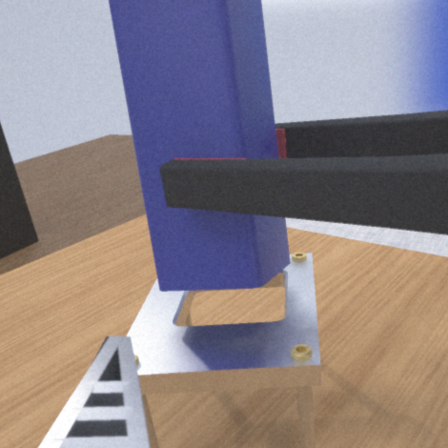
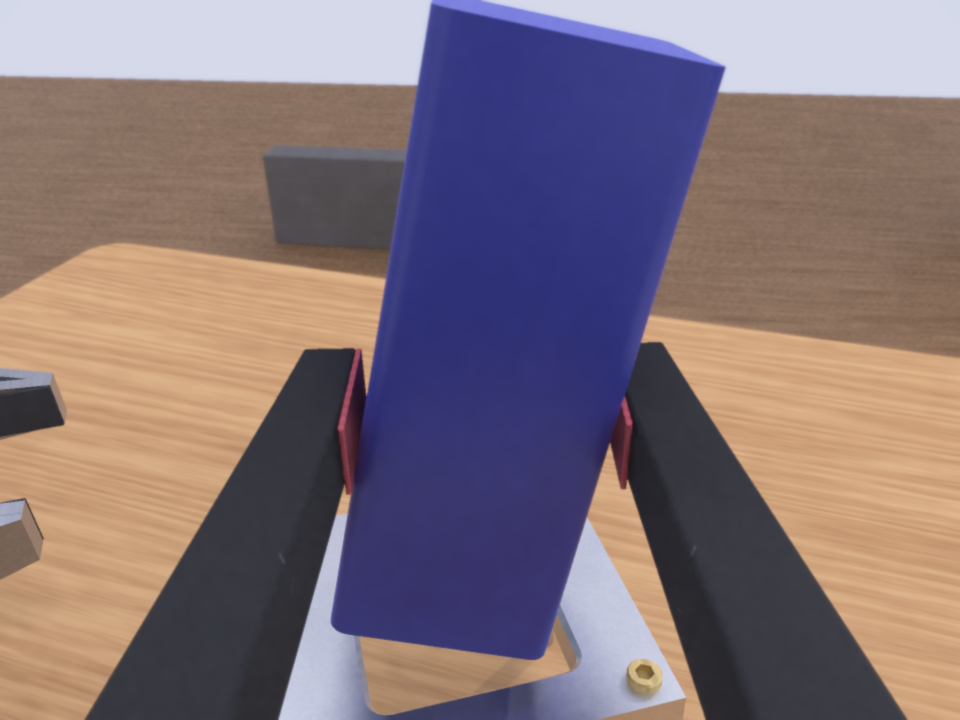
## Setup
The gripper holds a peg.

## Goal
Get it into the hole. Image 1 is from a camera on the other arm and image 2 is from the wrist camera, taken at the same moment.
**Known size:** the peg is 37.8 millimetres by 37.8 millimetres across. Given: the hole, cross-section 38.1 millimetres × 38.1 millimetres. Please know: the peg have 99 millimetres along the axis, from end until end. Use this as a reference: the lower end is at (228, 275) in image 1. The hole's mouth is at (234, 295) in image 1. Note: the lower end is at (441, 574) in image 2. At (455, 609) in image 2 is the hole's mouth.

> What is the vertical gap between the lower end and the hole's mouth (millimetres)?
9.4 mm
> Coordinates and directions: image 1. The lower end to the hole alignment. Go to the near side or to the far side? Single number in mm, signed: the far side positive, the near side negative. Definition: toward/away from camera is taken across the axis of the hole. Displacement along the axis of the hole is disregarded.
2.1
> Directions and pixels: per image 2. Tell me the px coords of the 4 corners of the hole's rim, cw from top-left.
(345, 560), (520, 526), (581, 665), (372, 714)
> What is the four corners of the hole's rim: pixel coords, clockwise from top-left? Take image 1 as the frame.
(193, 275), (285, 269), (283, 319), (173, 325)
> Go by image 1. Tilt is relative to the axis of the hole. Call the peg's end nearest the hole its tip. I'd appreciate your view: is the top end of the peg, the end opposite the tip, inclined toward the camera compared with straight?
No
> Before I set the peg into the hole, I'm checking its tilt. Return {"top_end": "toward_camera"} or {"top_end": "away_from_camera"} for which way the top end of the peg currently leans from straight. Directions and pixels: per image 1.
{"top_end": "away_from_camera"}
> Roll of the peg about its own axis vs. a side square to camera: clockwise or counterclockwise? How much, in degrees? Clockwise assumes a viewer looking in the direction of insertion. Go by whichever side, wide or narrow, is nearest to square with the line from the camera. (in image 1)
Clockwise, 24°
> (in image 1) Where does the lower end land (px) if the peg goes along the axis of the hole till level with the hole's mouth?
(231, 298)
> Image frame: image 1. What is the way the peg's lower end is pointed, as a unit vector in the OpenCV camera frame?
[0.11, 0.97, 0.24]
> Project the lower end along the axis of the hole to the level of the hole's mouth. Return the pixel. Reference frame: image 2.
(443, 609)
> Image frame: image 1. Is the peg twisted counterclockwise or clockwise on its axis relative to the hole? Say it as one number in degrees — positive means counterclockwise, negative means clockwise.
-14
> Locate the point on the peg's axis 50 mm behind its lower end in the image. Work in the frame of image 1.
(208, 133)
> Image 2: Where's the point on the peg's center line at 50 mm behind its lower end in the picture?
(495, 337)
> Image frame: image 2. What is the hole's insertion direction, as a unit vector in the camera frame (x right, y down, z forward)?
[0.02, 0.86, 0.52]
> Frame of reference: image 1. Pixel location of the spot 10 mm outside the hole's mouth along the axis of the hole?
(231, 271)
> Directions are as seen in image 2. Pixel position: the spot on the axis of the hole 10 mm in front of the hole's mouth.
(453, 572)
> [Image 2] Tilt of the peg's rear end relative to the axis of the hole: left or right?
Right
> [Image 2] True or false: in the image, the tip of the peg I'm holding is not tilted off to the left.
False
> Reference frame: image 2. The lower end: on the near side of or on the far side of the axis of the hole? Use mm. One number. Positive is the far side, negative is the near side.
0.2
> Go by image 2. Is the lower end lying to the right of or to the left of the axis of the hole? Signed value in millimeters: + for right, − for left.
-2.3
